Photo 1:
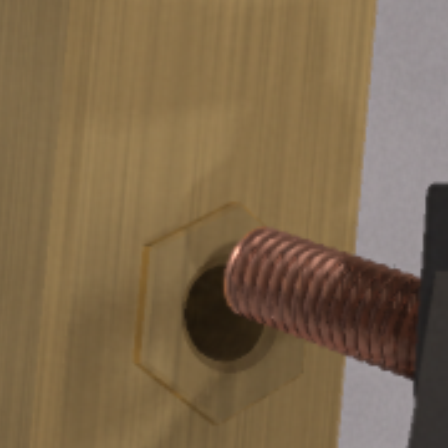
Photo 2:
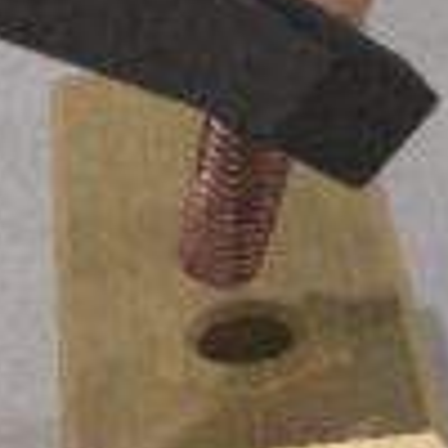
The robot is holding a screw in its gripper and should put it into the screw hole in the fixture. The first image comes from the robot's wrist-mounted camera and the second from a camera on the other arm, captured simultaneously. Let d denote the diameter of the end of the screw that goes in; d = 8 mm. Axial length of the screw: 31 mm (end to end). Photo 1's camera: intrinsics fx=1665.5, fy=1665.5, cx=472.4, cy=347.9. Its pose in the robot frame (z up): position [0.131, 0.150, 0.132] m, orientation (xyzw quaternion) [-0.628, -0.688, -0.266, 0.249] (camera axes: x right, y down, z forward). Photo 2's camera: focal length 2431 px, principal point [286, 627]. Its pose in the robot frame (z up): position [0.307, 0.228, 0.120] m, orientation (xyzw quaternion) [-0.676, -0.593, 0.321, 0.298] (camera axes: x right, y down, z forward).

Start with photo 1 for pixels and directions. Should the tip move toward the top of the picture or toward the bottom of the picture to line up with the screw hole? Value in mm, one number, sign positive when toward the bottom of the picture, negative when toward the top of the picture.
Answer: 4

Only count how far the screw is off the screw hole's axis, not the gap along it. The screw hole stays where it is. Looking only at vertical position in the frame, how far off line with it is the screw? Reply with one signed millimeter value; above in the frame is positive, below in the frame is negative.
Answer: +4 mm

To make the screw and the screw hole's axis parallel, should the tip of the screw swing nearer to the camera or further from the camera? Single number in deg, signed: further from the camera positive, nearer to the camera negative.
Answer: 16.4

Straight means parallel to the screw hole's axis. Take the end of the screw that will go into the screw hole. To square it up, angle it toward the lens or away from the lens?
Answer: Away from the lens

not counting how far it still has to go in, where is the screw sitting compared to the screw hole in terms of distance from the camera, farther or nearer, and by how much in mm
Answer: nearer, 2 mm

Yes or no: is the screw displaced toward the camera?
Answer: Yes
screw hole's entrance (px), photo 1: [232, 313]
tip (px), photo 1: [253, 270]
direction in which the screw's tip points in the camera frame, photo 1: [-0.82, -0.29, 0.49]
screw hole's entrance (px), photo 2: [245, 332]
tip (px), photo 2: [215, 261]
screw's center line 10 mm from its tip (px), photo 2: [241, 170]
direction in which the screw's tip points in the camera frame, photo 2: [-0.23, 0.63, 0.74]
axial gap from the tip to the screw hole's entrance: 5 mm
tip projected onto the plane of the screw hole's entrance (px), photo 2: [221, 313]
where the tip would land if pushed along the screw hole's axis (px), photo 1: [219, 269]
